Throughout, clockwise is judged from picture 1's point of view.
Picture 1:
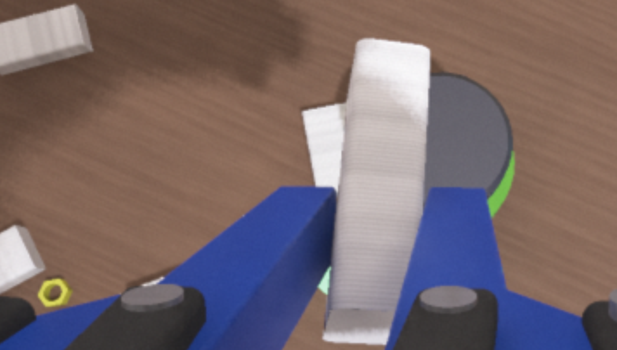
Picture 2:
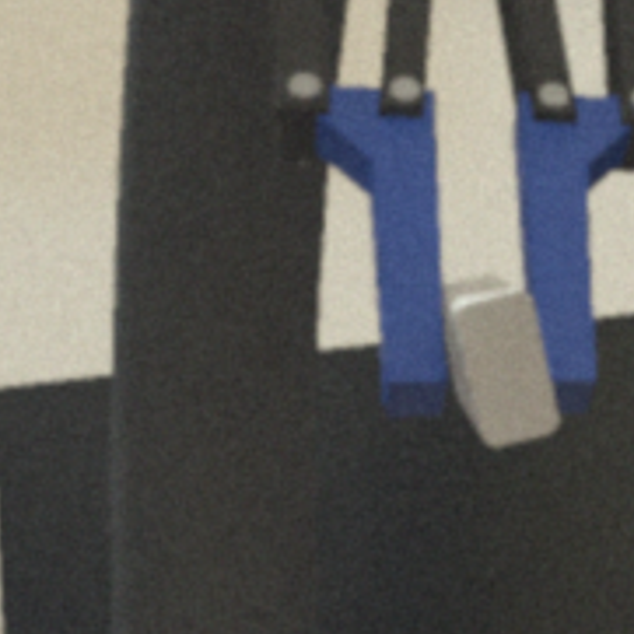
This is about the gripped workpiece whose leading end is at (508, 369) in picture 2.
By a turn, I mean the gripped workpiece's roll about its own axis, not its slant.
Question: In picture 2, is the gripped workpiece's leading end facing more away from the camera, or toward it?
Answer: toward
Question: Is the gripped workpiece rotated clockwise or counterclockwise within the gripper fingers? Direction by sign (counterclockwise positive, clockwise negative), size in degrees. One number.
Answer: -13.1
